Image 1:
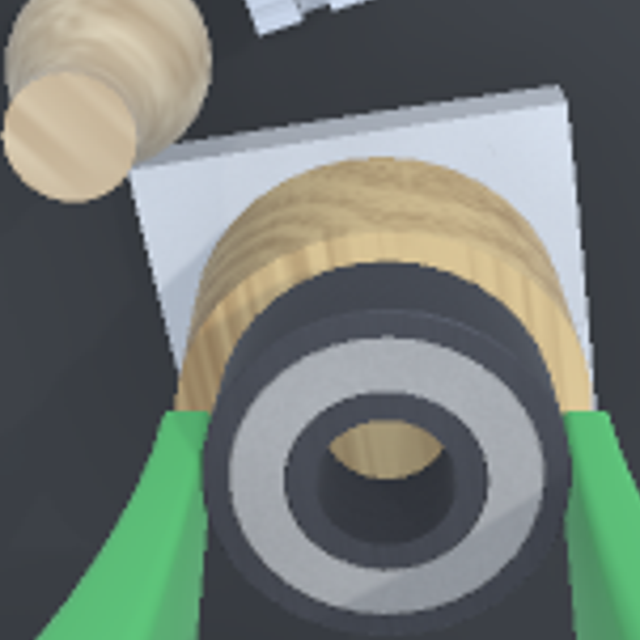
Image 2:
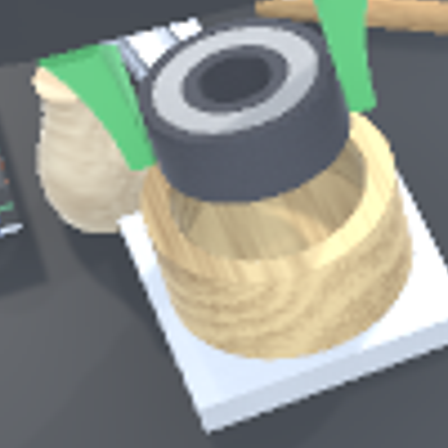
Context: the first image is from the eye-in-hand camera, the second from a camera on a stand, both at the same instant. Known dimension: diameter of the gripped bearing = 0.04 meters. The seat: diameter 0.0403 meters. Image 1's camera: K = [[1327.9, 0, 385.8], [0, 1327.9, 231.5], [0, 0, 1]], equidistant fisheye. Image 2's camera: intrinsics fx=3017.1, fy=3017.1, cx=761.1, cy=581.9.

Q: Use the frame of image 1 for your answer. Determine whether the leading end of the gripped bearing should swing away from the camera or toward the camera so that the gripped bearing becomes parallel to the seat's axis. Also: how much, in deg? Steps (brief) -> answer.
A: If it were straight, the gripped bearing would be seen about 33° from end-on
It's seen about 26° from end-on
Its tail end leans 33 - 26 = 7° toward the camera, so its leading end points away from the camera
Answer: toward, 7°

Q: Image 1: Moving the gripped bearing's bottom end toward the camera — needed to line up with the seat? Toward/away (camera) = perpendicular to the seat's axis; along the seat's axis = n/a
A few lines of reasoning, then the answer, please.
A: Image 1: leading end at (386, 421), seat at (384, 422)
Image 2: leading end at (254, 139), seat at (267, 186)
Let g be the gap along the axis, d the offset away from image 1's camera, and s the offset to the right in image 1
s ≈ 0.2 mm
In image 1 it looks -0.1 mm out along the axis: 0.54 g + 0.84 d = -0.1
In image 2 it looks 9.7 mm out along the axis: 0.71 g - 0.7 d + 0.01 s = 9.7
Solving: g = 8.3 mm, d = -5.4 mm
Answer: no

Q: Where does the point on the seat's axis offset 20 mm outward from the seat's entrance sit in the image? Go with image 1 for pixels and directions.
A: (391, 518)

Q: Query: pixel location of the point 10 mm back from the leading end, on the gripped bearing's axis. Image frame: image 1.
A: (386, 460)

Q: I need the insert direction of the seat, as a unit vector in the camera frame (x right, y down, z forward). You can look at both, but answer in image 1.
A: [-0.03, -0.42, 0.91]

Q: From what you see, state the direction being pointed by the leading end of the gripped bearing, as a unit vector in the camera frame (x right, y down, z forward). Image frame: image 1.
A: [0.00, -0.30, 0.95]

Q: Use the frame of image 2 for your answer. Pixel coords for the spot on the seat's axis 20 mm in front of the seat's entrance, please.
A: (247, 116)

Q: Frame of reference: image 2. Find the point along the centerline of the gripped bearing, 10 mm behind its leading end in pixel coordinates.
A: (242, 101)

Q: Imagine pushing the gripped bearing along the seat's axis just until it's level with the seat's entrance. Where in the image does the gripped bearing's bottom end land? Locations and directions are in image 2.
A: (262, 167)

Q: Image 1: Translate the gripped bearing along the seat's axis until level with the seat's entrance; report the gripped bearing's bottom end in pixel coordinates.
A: (384, 385)
